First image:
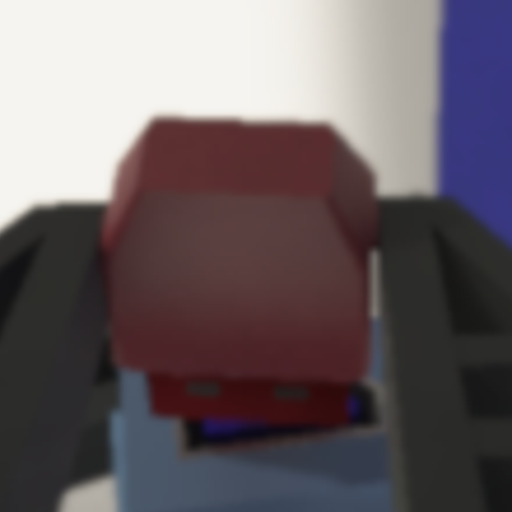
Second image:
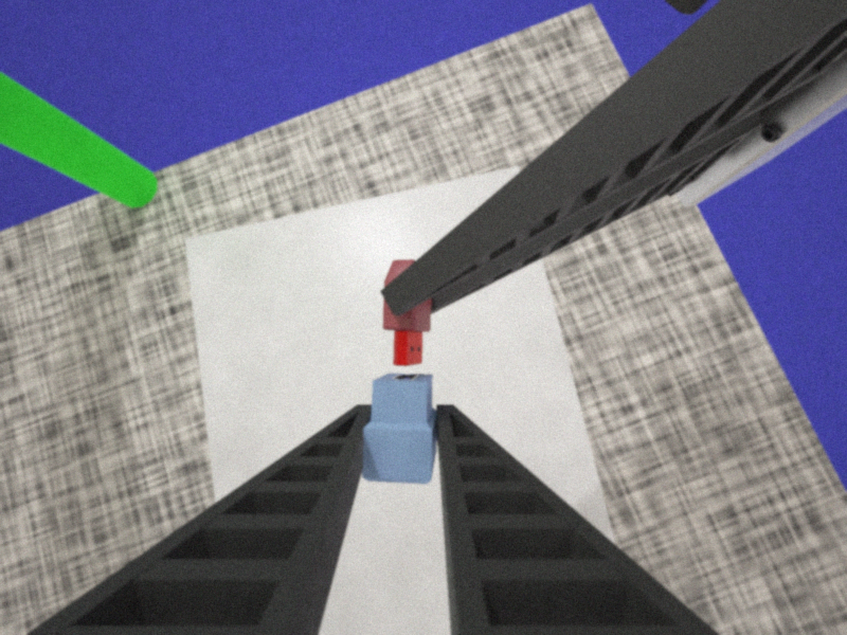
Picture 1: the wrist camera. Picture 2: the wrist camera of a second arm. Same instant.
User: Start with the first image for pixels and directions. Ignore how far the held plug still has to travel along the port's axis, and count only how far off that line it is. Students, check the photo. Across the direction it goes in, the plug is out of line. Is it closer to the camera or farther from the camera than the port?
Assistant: Closer
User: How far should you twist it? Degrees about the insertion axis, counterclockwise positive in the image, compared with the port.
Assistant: +11.0
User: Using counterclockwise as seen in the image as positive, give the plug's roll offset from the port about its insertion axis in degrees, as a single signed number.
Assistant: -11.0
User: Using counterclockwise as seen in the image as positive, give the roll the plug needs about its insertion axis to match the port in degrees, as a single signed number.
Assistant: 11.0
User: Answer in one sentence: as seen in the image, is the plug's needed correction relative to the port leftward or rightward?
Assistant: Its needed correction is rightward.
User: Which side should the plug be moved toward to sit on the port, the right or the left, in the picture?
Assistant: right
